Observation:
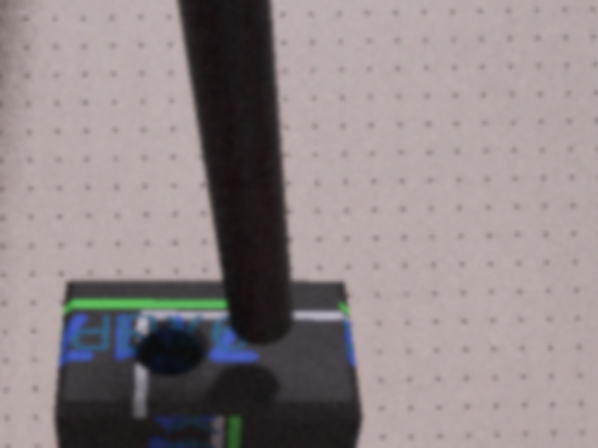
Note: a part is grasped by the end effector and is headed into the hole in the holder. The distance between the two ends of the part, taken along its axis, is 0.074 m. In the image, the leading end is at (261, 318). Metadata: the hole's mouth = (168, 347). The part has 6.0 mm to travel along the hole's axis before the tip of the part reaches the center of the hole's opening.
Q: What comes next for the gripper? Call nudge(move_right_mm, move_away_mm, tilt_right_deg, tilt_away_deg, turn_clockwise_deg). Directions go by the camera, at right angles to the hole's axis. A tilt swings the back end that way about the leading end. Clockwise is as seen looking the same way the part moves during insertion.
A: nudge(-8.4, 2.2, 8, 13, 0)
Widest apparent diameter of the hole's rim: 70 px
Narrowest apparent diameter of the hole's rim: 48 px
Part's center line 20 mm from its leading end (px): (242, 158)
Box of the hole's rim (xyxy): [134, 323, 203, 372]
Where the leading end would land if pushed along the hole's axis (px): (257, 367)
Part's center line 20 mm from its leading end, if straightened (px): (278, 117)
